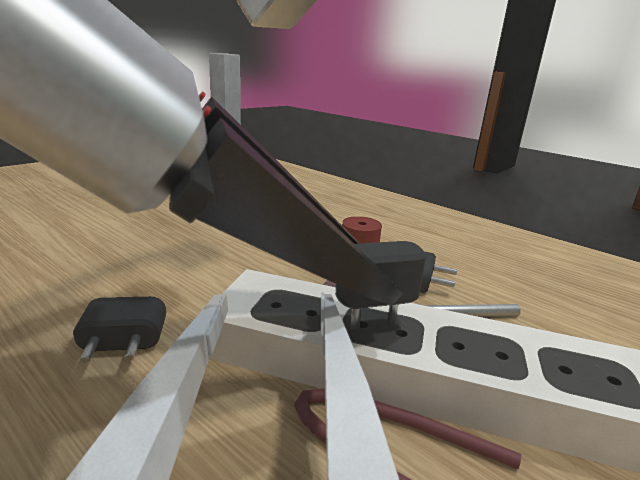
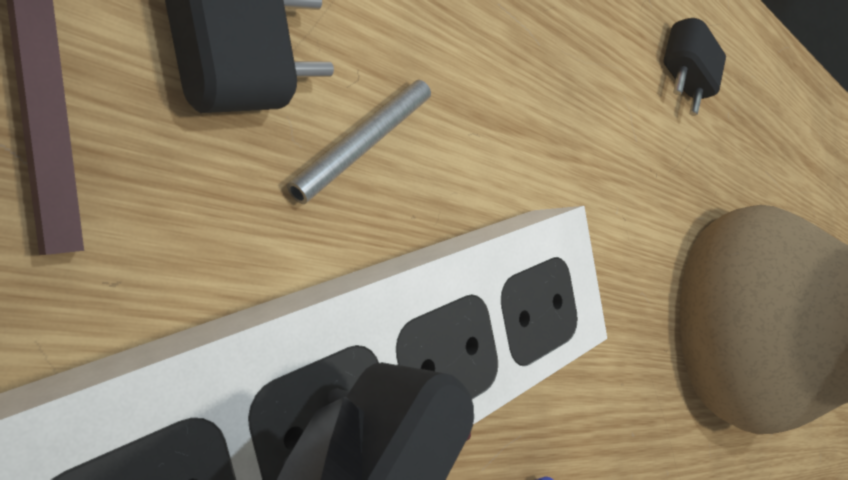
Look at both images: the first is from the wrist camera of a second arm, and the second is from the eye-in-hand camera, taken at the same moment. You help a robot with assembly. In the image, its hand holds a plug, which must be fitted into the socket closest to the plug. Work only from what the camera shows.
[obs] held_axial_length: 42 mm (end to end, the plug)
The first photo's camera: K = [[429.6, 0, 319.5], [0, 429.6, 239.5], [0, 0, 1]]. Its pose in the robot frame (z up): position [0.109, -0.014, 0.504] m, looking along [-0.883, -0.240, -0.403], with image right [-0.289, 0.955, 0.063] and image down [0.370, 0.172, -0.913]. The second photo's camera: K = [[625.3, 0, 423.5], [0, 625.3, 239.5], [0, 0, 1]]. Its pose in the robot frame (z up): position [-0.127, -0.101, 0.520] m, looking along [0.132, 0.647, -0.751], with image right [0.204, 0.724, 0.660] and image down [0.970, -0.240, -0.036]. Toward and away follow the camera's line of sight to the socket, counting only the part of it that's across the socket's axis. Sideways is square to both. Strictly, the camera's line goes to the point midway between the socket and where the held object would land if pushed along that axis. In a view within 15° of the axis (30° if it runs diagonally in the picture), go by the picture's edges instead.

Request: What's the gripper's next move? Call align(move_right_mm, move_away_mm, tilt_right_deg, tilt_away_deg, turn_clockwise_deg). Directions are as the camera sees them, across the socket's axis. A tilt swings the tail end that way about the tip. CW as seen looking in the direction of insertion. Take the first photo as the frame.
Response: align(4.3, -0.4, 0, 0, 33)
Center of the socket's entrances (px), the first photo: (381, 328)
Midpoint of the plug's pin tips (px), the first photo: (373, 326)
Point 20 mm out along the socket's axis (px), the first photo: (387, 292)
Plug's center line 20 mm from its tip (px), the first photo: (377, 290)
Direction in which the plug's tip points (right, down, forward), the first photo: [-0.06, 0.91, 0.40]
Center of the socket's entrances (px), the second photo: (326, 421)
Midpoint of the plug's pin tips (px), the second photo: (312, 429)
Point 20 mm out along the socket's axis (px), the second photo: (373, 437)
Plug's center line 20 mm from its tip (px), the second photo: (359, 446)
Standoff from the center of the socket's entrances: 0 mm
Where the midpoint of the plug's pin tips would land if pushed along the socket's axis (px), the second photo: (312, 429)
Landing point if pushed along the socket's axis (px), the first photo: (373, 326)
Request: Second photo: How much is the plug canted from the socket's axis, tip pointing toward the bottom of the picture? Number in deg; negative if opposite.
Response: 0
